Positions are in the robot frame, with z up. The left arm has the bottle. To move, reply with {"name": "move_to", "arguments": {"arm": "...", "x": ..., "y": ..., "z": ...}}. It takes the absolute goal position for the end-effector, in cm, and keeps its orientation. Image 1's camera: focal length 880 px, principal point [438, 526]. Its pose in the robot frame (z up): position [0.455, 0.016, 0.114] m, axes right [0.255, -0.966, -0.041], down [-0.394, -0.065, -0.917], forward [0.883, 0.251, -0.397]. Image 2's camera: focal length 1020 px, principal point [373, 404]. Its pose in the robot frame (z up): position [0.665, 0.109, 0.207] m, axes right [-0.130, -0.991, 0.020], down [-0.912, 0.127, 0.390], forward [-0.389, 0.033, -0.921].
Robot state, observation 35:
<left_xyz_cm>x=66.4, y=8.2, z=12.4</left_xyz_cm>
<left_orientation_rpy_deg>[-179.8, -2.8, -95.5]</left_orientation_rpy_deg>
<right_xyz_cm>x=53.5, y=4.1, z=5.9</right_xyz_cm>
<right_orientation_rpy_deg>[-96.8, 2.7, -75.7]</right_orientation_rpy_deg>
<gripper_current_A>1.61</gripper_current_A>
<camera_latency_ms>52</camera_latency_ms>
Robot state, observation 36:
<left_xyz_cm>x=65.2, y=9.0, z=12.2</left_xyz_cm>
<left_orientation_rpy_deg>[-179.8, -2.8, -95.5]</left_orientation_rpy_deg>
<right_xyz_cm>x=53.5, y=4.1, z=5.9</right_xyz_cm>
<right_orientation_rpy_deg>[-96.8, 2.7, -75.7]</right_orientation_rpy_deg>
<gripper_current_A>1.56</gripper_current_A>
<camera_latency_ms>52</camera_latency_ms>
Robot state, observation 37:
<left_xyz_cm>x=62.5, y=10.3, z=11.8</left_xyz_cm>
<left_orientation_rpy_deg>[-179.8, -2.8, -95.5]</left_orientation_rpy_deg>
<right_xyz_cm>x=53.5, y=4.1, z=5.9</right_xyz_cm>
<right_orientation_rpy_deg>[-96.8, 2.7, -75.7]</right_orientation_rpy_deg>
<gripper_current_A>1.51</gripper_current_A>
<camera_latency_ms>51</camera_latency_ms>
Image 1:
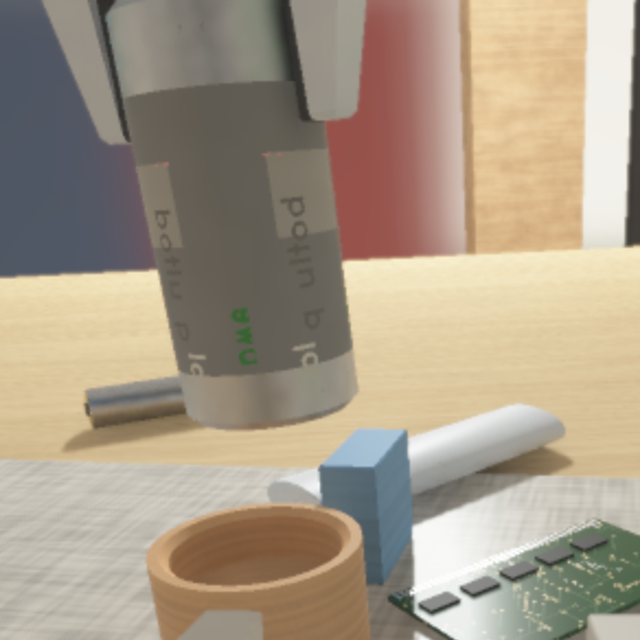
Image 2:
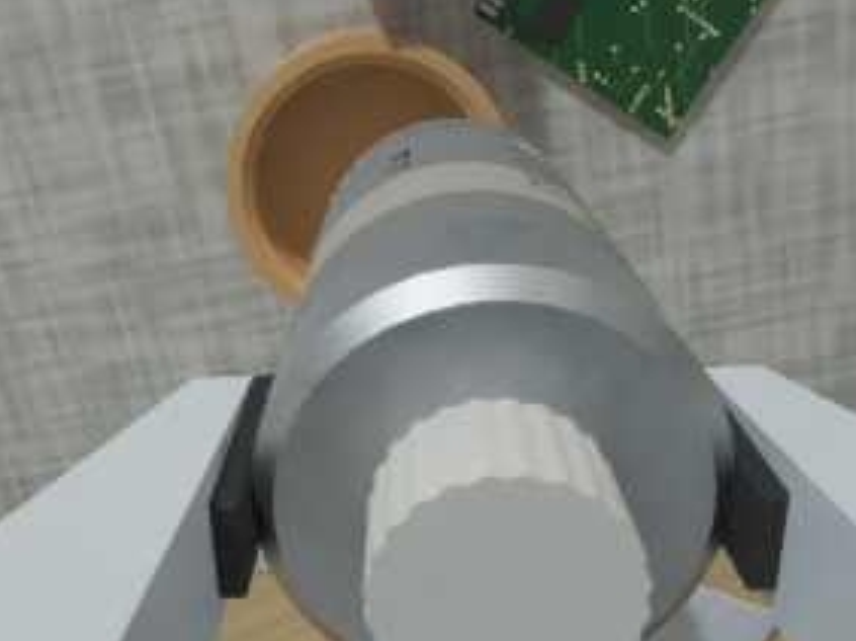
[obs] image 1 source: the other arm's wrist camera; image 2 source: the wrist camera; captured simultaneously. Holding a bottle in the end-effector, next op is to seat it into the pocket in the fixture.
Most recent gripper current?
1.51 A

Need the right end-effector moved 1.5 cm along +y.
{"name": "move_to", "arguments": {"arm": "right", "x": 53.5, "y": 5.6, "z": 5.9}}

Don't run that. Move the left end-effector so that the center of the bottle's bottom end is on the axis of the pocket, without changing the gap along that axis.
{"name": "move_to", "arguments": {"arm": "left", "x": 62.8, "y": 11.4, "z": 11.8}}
